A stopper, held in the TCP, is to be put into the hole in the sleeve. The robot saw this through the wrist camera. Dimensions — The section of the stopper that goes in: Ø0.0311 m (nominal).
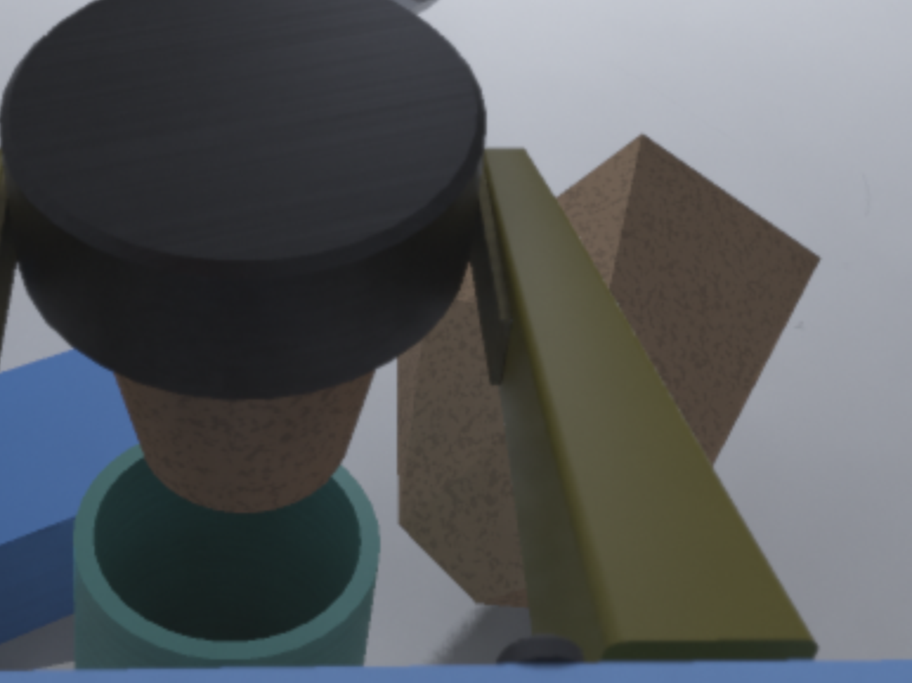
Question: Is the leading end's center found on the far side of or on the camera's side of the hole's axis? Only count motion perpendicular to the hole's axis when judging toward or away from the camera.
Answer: camera's side
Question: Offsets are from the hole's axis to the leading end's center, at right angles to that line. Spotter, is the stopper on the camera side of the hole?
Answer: Yes
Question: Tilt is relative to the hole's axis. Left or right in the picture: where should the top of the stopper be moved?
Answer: Right
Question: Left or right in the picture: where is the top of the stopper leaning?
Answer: Left
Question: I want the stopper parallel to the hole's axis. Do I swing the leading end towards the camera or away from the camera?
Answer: towards
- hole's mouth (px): (228, 530)
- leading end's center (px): (245, 422)
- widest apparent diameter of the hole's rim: 267 px
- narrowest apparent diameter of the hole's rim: 204 px
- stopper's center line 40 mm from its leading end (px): (244, 143)
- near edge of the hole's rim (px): (220, 641)
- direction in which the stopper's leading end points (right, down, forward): [-0.02, 0.77, 0.63]
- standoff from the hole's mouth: 19.7 mm
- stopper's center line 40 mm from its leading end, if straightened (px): (267, 109)
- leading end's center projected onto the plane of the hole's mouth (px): (236, 547)
